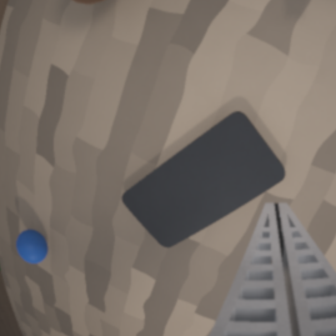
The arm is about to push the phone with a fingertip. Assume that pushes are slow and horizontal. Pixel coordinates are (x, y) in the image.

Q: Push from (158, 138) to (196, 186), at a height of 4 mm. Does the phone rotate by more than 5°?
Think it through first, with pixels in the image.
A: In the image, it goes mostly down.
The center of mass is at (197, 187).
The push's line passes through the center of mass.
Pushing down, through the center of mass, slides it with almost no turn.
Answer: No.
